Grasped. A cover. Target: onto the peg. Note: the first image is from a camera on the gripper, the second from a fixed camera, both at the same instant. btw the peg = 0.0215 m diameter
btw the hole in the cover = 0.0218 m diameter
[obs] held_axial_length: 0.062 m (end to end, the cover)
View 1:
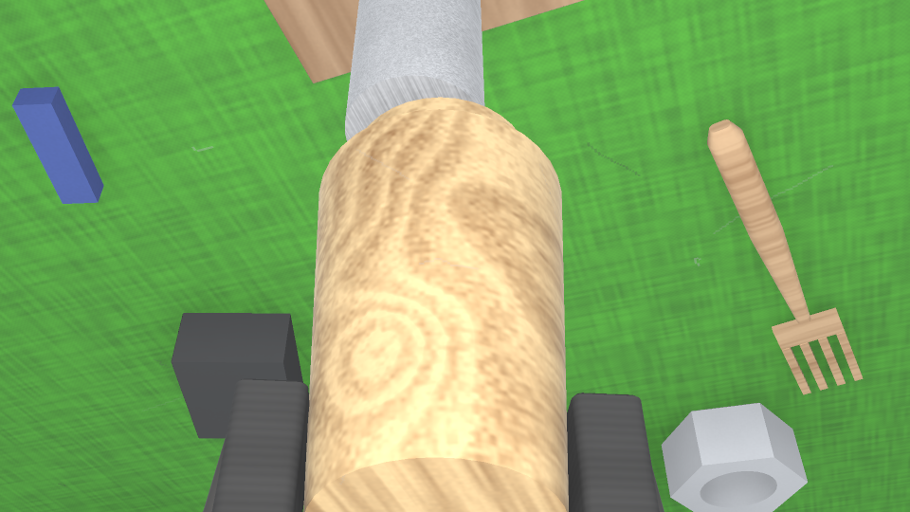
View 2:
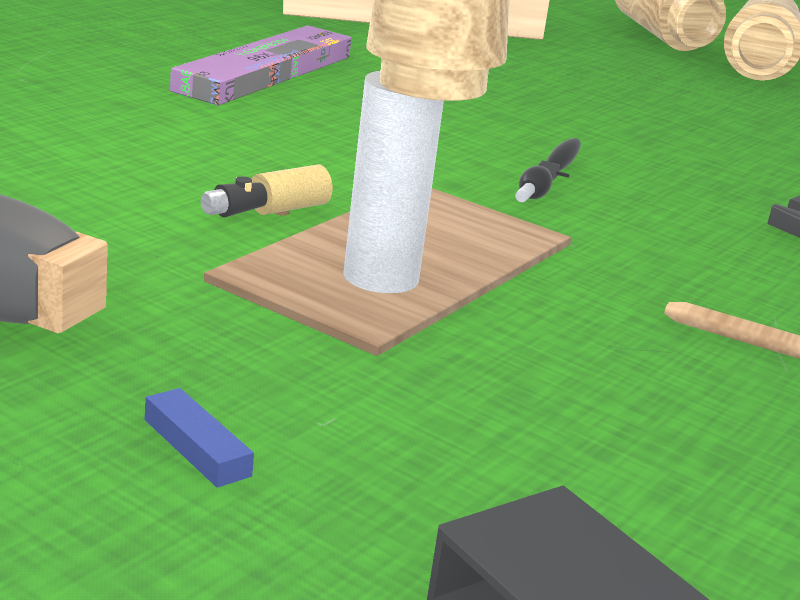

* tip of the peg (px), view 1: (415, 132)
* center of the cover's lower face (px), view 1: (441, 169)
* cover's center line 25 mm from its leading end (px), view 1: (439, 286)
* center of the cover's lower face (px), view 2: (432, 86)
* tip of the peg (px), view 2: (405, 82)
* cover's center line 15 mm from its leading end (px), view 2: (438, 29)
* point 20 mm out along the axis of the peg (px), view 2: (414, 7)
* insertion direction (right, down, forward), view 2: [-0.12, 0.90, 0.43]
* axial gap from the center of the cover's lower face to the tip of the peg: 0.8 mm
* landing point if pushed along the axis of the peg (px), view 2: (432, 89)
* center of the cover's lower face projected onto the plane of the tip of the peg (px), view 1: (441, 166)
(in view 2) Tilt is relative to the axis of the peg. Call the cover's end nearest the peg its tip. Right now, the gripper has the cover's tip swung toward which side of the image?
Right
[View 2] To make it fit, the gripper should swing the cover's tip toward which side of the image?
Left
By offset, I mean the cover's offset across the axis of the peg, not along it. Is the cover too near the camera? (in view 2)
Yes
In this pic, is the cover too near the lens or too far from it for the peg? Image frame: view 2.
Too near
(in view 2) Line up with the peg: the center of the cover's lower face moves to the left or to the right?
left
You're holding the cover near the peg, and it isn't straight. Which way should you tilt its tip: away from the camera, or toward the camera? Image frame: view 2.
away
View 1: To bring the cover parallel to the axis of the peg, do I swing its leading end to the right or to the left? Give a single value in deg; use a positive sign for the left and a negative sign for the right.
0
